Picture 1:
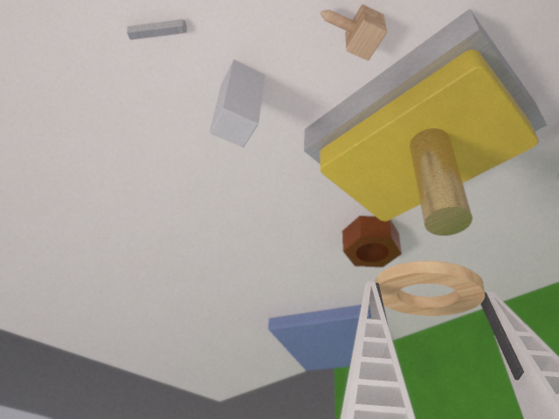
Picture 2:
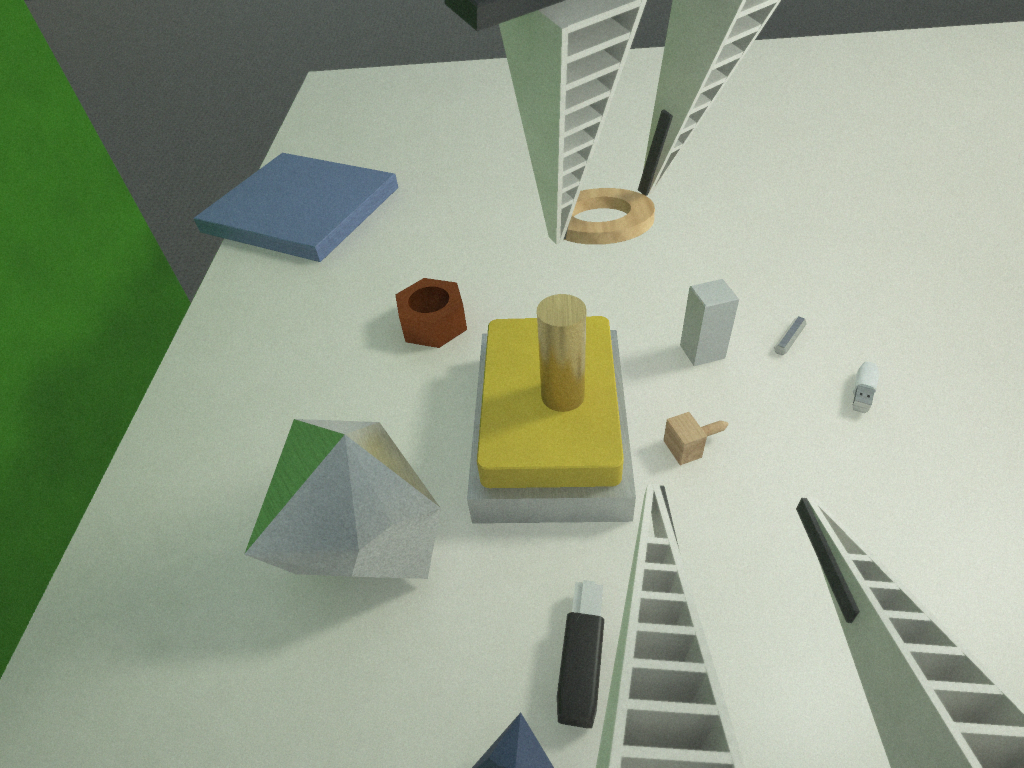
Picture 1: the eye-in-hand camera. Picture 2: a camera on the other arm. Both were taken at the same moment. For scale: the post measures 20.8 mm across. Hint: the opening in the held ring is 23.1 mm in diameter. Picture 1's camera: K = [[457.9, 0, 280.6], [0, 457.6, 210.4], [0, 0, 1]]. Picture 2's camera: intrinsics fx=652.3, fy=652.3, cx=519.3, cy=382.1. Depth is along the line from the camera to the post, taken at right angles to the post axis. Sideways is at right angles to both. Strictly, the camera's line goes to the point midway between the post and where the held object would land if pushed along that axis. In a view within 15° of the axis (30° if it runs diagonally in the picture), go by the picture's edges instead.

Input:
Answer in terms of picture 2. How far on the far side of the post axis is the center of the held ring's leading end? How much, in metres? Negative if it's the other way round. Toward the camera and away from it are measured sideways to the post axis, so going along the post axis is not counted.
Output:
0.0083
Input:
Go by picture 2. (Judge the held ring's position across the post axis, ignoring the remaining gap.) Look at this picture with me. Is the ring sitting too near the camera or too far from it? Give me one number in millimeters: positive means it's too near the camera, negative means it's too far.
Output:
-8.3 mm
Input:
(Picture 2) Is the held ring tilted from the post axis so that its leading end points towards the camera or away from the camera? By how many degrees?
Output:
towards, 9°
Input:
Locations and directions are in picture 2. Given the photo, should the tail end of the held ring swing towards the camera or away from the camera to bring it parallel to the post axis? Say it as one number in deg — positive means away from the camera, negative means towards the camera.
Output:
-9
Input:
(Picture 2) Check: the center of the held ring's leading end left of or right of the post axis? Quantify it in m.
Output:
right, 0.0152 m
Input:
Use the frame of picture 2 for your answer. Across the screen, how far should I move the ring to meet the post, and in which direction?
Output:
15.2 mm to the left
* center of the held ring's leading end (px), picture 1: [427, 284]
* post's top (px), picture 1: [448, 221]
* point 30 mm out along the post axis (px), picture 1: [461, 278]
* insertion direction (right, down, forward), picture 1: [0.05, -0.76, 0.65]
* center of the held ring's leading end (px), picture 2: [600, 220]
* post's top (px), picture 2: [561, 309]
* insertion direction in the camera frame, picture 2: [0.06, 0.68, 0.73]
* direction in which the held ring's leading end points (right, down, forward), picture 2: [0.09, 0.78, 0.61]
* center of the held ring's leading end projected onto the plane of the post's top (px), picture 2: [597, 297]
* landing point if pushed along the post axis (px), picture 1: [414, 212]
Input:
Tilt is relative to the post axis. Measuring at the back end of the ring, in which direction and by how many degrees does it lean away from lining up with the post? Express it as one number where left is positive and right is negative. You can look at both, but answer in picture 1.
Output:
+7°
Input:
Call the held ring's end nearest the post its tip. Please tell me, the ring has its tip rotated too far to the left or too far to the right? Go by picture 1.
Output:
Too far to the right.
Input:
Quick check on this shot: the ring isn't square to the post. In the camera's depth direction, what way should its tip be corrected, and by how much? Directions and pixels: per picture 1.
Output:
Away from the camera, 5°
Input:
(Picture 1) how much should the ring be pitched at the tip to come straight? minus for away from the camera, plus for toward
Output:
-5°
